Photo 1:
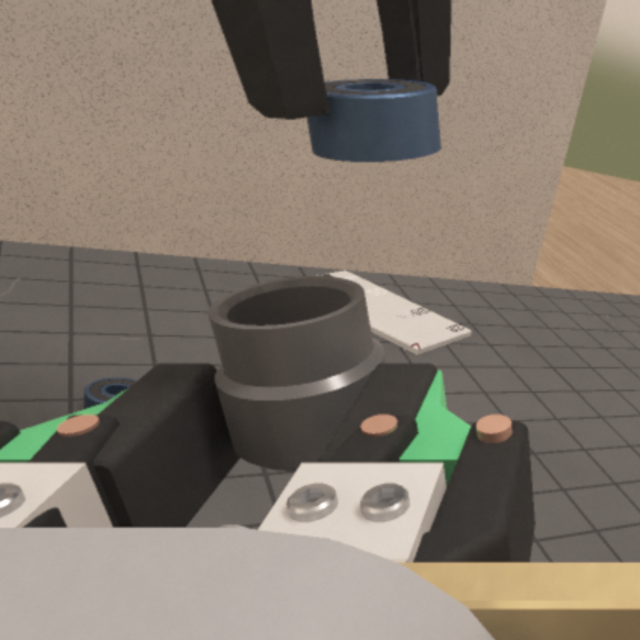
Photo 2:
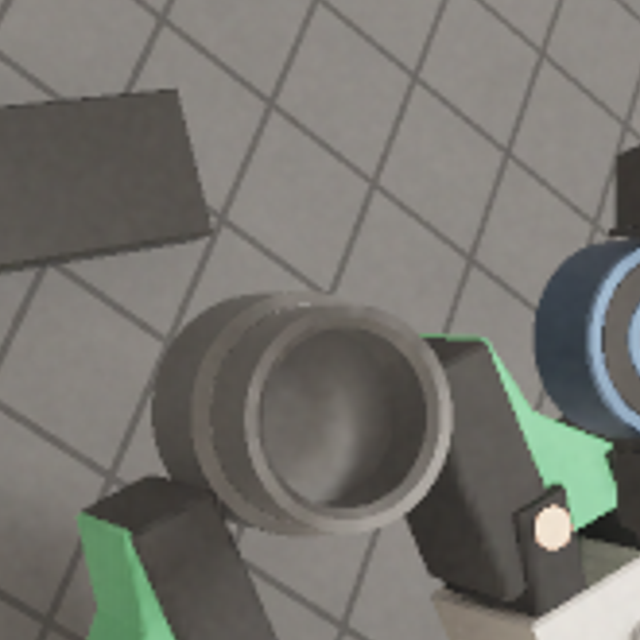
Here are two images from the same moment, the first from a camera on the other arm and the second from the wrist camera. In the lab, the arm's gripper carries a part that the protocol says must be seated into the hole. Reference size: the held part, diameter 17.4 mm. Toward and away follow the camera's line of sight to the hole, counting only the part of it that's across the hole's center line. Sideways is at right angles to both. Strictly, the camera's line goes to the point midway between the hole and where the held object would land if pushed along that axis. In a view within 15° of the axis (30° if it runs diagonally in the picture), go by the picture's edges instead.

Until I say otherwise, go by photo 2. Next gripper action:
Tilt the part's back end 2° toward the camera, pivoting on its leading end. Shift the part 0.009 m down in the image and 0.015 m toward the camera. Then slide it straight in.
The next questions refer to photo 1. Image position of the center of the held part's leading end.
(378,148)
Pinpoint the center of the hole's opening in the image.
(289,300)
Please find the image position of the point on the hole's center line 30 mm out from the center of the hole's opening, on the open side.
(243,93)
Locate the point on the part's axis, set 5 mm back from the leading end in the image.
(373,111)
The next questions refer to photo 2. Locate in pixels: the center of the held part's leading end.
(615,338)
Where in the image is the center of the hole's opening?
(350,418)
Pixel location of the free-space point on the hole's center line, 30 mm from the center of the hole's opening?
(509,433)
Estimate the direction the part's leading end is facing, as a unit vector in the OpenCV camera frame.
[-0.39, 0.02, 0.92]
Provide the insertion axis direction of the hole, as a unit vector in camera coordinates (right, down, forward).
[-0.36, 0.03, 0.93]
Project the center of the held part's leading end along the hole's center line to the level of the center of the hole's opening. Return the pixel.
(487,338)
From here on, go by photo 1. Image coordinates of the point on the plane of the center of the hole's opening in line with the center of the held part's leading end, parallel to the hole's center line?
(400,299)
